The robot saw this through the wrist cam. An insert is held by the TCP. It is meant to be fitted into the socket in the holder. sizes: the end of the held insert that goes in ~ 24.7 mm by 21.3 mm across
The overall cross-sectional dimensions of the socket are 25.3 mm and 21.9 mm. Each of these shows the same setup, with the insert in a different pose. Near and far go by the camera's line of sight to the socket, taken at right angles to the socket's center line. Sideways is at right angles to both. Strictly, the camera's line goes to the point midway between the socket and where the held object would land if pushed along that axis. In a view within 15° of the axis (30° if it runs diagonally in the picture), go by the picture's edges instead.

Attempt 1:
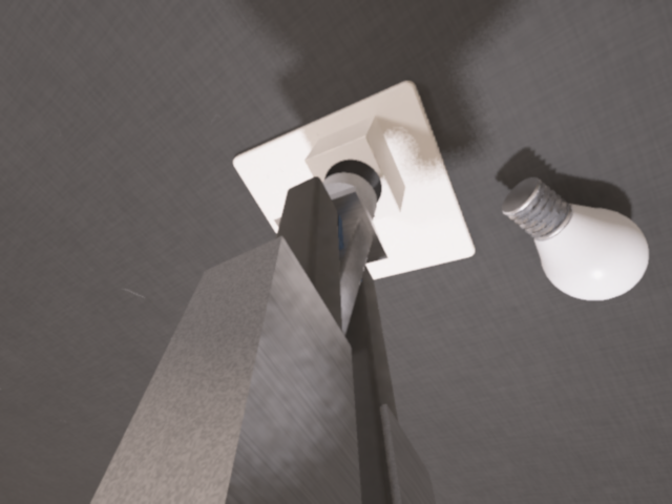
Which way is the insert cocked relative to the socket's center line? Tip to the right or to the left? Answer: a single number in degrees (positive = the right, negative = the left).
0
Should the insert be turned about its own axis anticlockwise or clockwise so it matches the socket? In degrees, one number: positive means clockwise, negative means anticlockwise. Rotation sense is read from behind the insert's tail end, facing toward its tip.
0
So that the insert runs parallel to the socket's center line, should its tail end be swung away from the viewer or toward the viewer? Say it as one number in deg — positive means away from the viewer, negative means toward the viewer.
0
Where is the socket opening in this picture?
(352, 187)
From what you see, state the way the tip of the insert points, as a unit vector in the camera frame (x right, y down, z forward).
[0.22, -0.58, 0.79]

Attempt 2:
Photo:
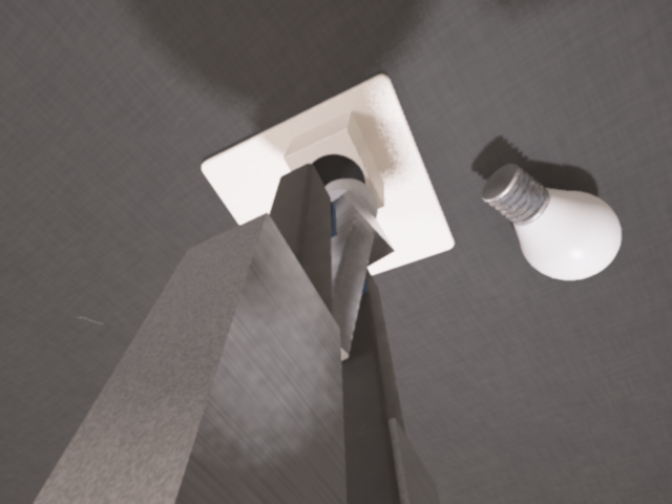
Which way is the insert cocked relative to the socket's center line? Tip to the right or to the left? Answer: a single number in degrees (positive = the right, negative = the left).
5
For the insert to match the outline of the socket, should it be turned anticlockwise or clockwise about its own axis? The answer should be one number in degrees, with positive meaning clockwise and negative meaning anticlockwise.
16
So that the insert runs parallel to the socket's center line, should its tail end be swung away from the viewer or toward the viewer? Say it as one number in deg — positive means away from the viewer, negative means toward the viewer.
-4
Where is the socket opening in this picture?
(334, 183)
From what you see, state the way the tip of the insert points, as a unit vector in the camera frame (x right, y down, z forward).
[0.19, -0.60, 0.78]

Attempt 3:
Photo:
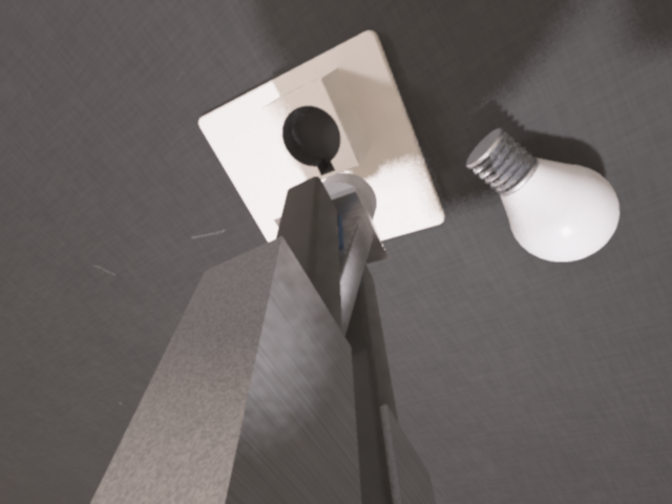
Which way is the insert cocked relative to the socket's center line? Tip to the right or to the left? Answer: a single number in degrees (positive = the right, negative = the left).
-1
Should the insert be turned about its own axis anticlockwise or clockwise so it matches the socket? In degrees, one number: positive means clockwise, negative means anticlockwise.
0
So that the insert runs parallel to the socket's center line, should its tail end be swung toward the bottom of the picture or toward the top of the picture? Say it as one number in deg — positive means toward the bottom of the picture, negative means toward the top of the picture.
-3
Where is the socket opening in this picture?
(310, 137)
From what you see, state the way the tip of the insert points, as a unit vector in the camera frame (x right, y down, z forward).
[0.22, -0.58, 0.79]

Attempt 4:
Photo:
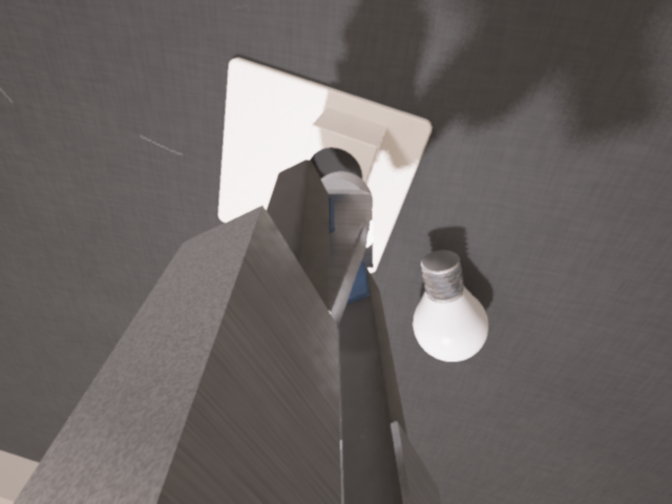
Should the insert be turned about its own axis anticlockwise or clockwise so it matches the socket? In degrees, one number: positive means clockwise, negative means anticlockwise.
19
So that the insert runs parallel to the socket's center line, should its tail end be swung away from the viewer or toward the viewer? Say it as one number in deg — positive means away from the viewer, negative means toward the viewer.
6
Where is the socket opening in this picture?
(334, 174)
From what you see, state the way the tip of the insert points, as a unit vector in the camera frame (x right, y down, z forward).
[0.22, -0.48, 0.85]

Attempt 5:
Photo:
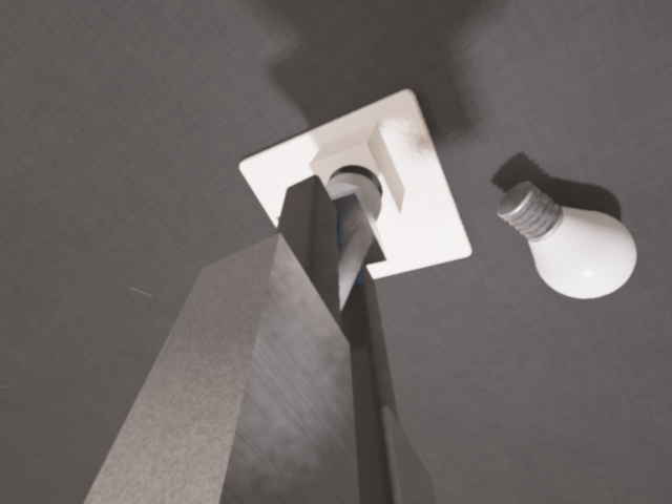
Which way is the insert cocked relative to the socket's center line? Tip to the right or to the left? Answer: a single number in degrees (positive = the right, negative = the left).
5
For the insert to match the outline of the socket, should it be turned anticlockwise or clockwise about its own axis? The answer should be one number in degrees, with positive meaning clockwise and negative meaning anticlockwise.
0
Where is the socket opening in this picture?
(354, 191)
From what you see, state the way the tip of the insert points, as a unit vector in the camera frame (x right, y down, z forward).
[0.30, -0.57, 0.77]

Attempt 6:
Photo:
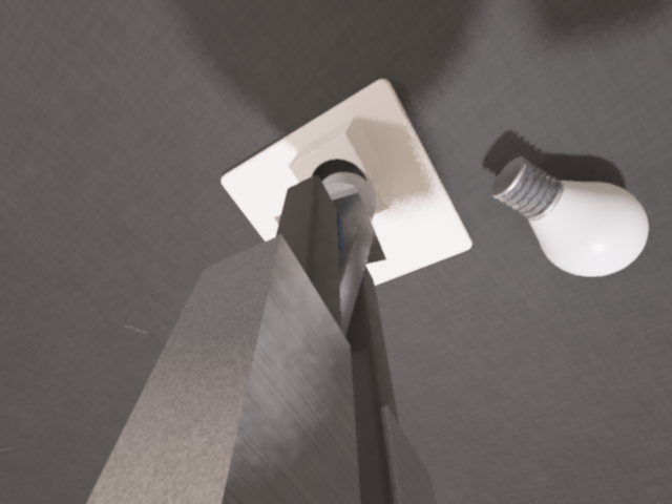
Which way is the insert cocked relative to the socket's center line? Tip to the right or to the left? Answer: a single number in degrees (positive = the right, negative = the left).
1
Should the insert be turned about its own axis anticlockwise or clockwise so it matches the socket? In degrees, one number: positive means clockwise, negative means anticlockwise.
-9
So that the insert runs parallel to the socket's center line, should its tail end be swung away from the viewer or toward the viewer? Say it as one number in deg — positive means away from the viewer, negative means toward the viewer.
-4
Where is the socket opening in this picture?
(338, 187)
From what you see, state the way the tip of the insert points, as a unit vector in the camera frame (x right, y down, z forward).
[0.22, -0.58, 0.79]

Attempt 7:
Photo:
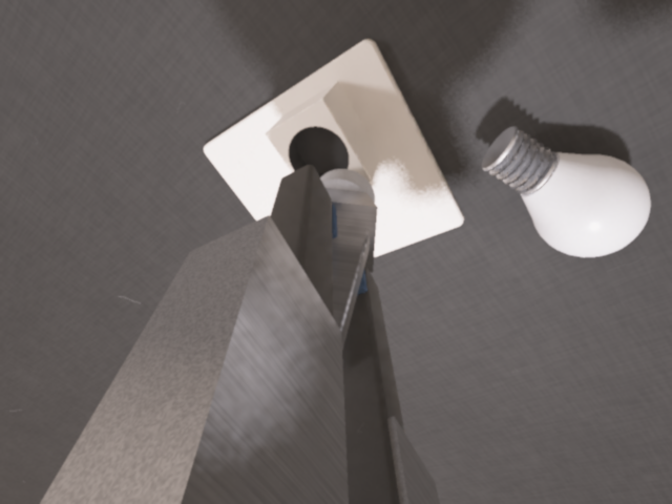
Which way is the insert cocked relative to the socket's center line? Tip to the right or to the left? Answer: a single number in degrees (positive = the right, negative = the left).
-1
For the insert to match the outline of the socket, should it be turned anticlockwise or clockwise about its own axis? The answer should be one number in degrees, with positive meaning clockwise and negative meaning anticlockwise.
-33
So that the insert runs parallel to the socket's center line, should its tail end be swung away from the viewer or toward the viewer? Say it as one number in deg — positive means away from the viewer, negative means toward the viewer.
-1
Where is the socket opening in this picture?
(318, 157)
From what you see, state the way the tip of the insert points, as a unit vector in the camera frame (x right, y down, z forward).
[0.22, -0.59, 0.78]
